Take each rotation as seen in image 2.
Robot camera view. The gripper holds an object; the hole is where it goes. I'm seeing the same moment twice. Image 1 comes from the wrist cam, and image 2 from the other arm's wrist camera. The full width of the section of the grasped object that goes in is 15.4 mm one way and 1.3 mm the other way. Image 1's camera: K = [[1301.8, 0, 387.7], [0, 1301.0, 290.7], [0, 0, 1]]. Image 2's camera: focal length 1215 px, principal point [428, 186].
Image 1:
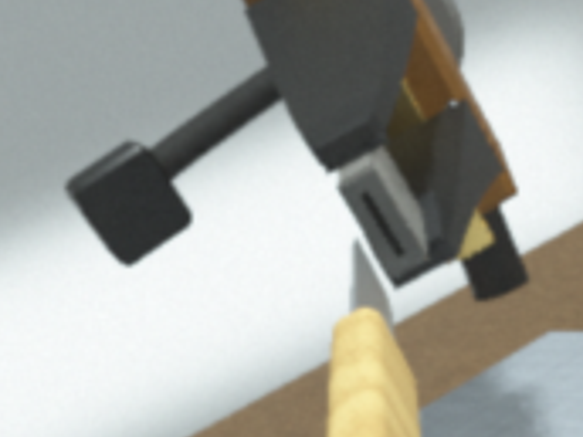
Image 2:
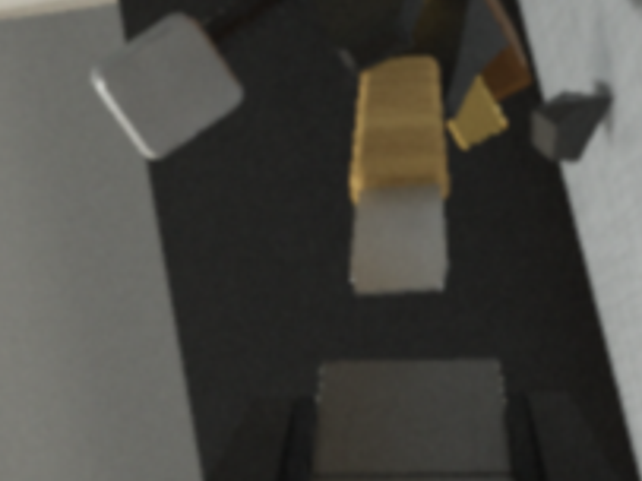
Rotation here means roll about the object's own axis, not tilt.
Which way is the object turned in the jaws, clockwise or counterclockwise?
Clockwise
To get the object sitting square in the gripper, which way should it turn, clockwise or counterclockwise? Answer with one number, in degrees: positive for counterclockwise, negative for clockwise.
25
